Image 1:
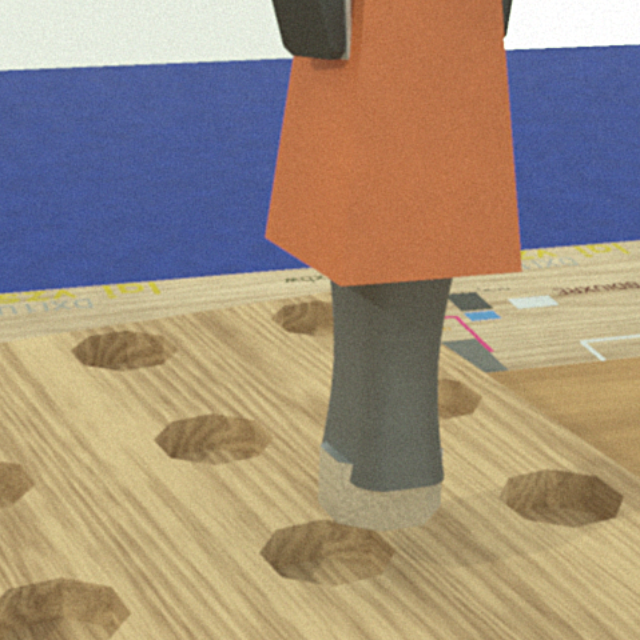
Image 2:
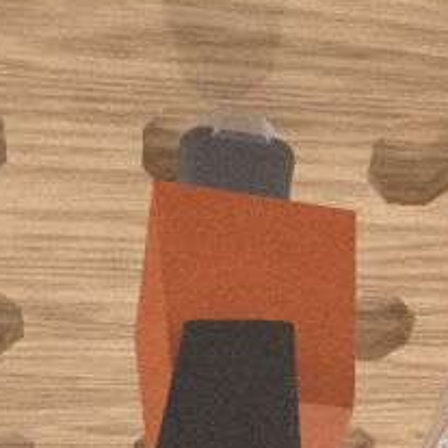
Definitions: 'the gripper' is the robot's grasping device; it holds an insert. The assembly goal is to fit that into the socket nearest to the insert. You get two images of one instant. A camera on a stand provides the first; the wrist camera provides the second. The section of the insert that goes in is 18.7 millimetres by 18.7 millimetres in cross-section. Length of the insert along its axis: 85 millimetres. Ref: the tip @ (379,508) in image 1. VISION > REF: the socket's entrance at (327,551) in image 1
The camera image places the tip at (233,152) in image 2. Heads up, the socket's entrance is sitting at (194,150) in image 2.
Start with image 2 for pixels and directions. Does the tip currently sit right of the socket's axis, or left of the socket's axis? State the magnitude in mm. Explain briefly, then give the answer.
Tip at (233,152), socket at (194,150)
Gap along the axis ≈ 10.1 mm
Pushed straight in, it lands at (228,126)
Its miss has a component of 37.4 px right
Scale that way ≈ 4.81 px/mm
Offset = 37.4 / 4.81 = 7.8 mm
Answer: Right, 7.8 mm
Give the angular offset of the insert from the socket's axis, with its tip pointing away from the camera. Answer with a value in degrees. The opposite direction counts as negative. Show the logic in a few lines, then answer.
If it were straight, the insert would be seen about 31° from end-on
It's seen about 27° from end-on
Its tail end leans 31 - 27 = 4° towards the camera, so its tip points away from the camera
Answer: 4
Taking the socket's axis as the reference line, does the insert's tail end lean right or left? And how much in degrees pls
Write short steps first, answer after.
Tip at (233,152)
50 mm back along its center line: (240,301)
If it were straight, that would be at (262,314)
The difference has a component of 19.9 px left
At about 6.22 px/mm, that's 19.9 / 6.22 = 3.2 mm
Its tail end leans asin(3.2 / 50) = 4° that way, so its tip points right
Answer: Left, 4°
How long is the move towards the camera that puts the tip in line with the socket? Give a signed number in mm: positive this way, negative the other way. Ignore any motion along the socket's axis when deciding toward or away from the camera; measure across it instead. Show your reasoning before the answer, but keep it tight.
Image 2: tip at (233,152), socket at (194,150)
Image 1: tip at (379,508), socket at (327,551)
Let g be the gap along the axis, d the offset away from image 2's camera, and s the offset to the right in image 2
s ≈ 7.8 mm
In image 2 it looks 1.1 mm out along the axis: 0.5 g + 0.86 d - 0.03 s = 1.1
In image 1 it looks 7.3 mm out along the axis: 0.87 g - 0.31 d - 0.37 s = 7.3
Solving: g = 10.2 mm, d = -4.4 mm
Answer: -4.4
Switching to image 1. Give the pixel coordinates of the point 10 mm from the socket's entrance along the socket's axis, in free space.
(329,499)
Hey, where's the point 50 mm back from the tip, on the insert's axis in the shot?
(391,213)
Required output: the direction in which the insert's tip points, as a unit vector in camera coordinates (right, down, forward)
[-0.04, 0.96, 0.29]
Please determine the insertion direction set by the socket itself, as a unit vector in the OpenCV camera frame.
[-0.03, 0.93, 0.37]
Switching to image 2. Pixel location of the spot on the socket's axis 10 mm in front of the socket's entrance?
(197,176)
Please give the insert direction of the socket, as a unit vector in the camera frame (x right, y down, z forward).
[-0.12, -0.74, 0.66]
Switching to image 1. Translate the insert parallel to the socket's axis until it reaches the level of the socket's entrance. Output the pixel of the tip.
(377,561)
